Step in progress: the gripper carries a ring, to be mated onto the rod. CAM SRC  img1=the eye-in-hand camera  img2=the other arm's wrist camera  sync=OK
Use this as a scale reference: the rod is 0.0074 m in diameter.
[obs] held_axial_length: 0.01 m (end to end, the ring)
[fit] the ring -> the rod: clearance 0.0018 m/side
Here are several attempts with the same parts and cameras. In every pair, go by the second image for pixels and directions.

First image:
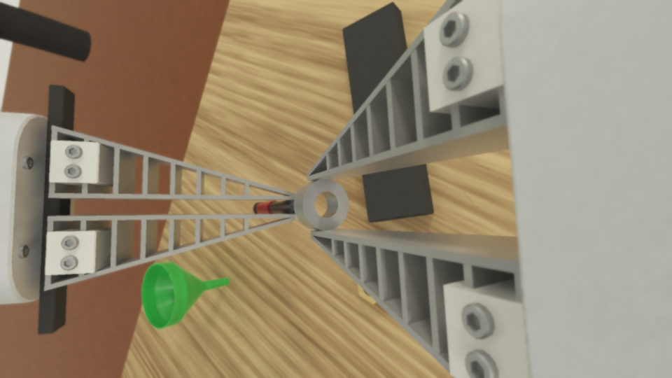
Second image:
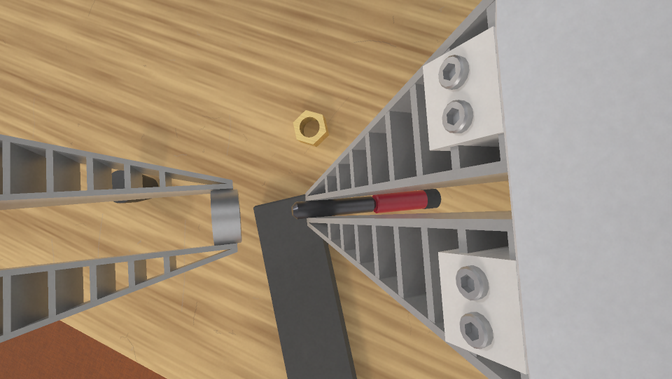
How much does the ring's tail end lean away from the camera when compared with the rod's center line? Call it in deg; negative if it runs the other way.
0

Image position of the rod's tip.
(292, 211)

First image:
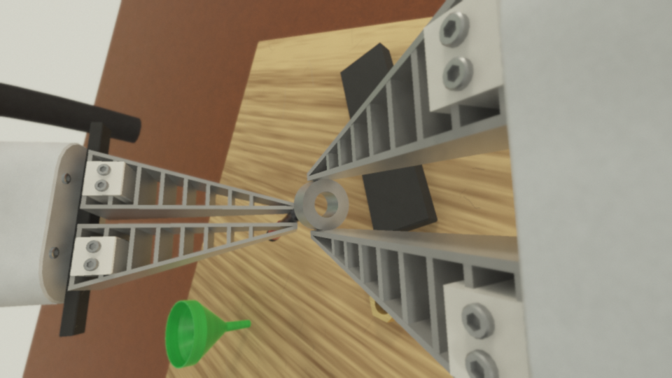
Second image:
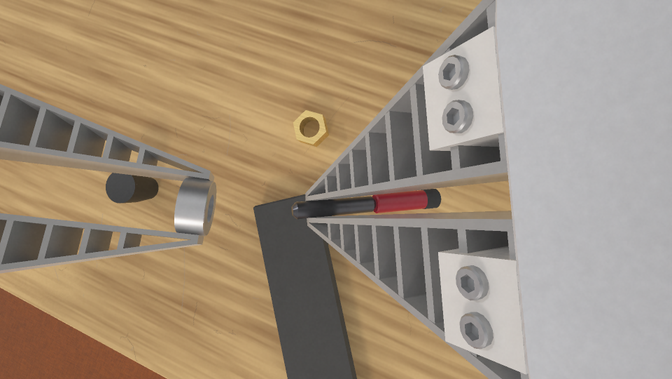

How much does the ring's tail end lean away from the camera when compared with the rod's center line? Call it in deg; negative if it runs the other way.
7

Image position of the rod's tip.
(292, 211)

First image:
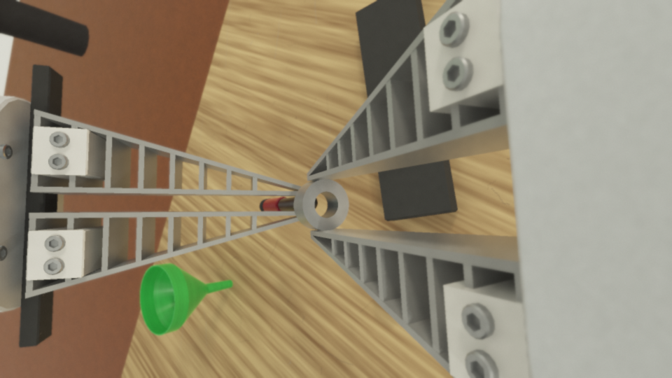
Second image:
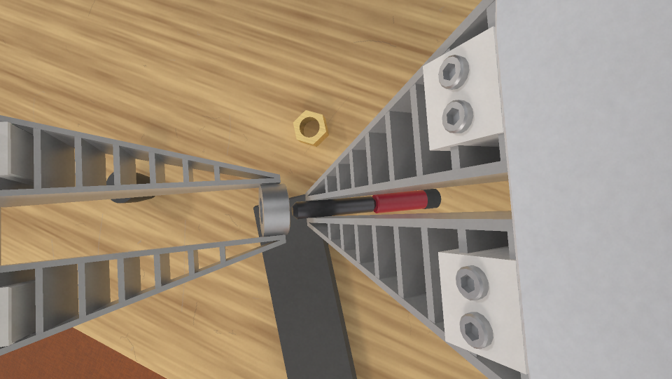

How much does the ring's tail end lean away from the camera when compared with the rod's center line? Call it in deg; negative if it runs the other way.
0

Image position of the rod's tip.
(292, 211)
